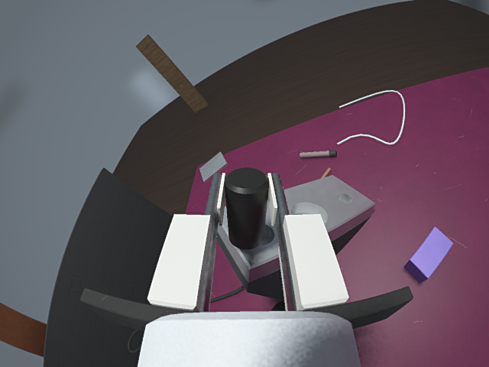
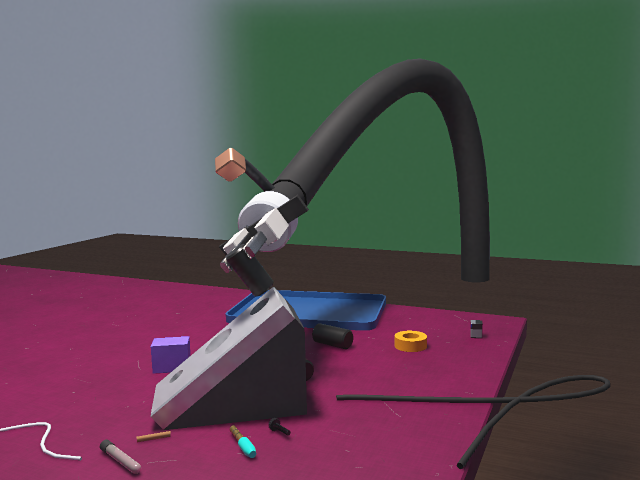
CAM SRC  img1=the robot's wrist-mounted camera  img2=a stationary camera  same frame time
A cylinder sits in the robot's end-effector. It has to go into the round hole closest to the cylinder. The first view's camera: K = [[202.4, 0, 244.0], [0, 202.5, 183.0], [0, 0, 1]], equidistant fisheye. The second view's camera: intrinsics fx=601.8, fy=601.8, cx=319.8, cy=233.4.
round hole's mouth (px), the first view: [258, 233]
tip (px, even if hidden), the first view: [246, 237]
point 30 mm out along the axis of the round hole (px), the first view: [261, 204]
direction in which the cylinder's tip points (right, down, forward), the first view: [0.00, 0.82, 0.57]
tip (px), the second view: [264, 289]
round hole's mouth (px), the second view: [259, 306]
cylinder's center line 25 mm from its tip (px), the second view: [250, 271]
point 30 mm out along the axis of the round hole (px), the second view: [240, 285]
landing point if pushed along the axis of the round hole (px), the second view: [269, 295]
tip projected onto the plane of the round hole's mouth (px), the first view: [245, 244]
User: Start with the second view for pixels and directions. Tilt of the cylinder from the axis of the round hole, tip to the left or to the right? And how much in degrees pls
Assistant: 3° left
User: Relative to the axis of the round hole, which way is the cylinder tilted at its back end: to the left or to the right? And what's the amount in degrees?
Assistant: 3° right
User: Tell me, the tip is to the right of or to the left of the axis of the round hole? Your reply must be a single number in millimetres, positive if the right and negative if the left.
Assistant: 15.3
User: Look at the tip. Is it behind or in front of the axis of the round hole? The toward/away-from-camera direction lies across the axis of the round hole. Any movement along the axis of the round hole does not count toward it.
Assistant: behind
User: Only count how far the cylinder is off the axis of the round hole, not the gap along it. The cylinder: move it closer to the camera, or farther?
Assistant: Closer
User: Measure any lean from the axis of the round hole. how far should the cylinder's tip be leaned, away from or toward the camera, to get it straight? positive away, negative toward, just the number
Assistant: +2°
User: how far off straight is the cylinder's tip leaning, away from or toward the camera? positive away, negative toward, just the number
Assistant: -2°
